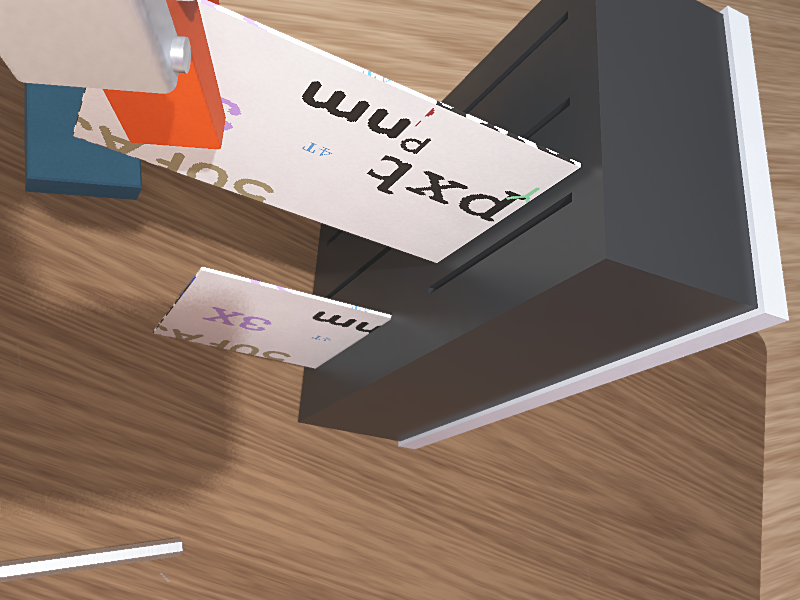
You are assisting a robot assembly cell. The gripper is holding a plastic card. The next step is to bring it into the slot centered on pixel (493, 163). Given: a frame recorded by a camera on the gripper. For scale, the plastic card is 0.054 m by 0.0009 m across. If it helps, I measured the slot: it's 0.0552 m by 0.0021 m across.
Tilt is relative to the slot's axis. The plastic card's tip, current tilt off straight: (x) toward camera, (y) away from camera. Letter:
x
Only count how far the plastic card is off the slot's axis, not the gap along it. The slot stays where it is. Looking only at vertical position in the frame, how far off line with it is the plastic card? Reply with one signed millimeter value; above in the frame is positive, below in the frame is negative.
-11 mm
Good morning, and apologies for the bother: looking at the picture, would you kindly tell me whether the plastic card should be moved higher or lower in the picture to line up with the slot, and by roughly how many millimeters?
Higher, by 11 mm
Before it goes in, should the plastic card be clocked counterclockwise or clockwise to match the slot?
counterclockwise
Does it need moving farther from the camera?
Yes.
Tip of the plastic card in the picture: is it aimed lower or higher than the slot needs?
lower
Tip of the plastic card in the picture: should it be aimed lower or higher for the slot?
higher
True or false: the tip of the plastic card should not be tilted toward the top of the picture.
False
